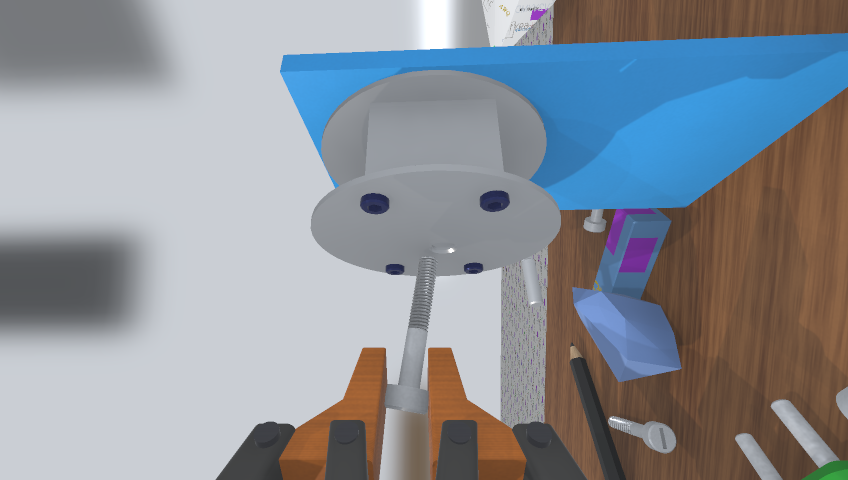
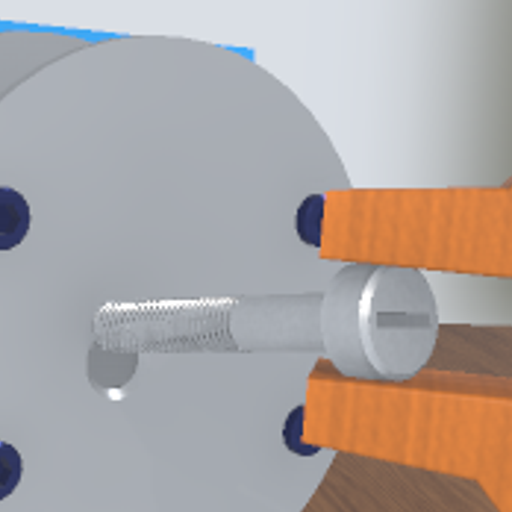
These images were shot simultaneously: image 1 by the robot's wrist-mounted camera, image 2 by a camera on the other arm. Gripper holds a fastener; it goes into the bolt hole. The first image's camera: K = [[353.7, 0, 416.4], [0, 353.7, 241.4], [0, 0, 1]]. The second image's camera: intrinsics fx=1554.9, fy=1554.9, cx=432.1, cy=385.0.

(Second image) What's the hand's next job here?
Swing the fastener's tail end 9.5° down in the image, pivoting on its tip. Move the fastener 3.6 mm down in the image and 4.0 mm farther from the camera. Then slide it straight in.
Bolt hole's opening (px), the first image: x=443, y=248
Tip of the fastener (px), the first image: x=428, y=259
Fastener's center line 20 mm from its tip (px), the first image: x=418, y=323
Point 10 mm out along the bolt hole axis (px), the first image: x=444, y=279
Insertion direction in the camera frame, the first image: [0.00, -0.92, 0.40]
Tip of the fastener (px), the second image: x=112, y=326
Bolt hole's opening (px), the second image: x=118, y=361
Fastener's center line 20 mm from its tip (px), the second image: x=236, y=324
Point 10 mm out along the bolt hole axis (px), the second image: x=172, y=375
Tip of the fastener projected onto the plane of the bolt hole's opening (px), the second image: x=98, y=323
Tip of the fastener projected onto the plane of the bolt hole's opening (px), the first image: x=428, y=251

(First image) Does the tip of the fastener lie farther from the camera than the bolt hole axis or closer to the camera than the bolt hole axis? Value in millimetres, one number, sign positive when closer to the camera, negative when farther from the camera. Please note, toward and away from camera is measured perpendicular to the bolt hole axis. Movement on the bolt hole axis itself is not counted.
-2.8

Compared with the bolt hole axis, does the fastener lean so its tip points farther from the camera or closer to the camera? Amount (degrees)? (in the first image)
3.7° farther
